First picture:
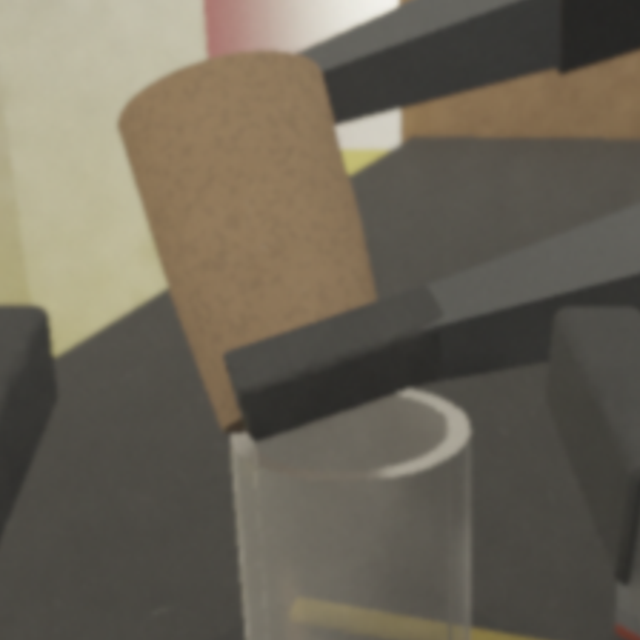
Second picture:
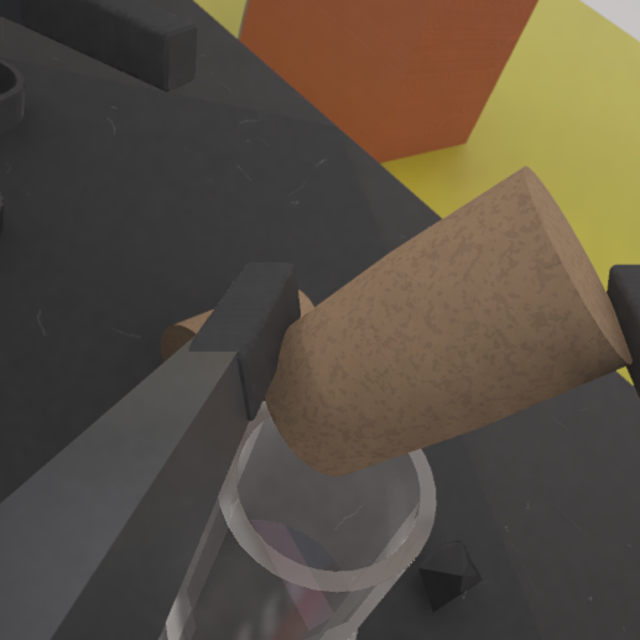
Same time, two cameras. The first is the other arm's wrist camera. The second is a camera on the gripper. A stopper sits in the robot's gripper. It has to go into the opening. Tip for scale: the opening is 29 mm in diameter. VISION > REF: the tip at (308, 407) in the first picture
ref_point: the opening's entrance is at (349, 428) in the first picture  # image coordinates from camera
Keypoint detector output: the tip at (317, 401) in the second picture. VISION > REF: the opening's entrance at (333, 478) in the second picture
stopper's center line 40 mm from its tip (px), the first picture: (231, 140)
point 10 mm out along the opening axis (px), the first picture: (347, 363)
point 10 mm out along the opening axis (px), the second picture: (354, 442)
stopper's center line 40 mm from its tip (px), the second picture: (542, 282)
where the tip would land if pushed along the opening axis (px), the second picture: (305, 427)
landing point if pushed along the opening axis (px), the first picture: (311, 454)

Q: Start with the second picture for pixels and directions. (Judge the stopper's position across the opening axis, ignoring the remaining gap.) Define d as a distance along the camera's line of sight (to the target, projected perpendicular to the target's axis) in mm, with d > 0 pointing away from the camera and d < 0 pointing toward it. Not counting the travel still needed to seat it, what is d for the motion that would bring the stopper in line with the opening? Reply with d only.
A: -6.3

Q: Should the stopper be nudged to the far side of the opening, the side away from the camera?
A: No

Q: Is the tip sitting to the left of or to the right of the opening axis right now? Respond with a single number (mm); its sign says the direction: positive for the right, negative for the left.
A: -7.8

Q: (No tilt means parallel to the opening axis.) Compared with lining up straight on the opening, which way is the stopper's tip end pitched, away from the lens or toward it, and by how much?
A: Toward the lens, 13°

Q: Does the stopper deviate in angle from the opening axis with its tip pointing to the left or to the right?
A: left

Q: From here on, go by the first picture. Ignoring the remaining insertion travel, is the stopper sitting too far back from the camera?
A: No.
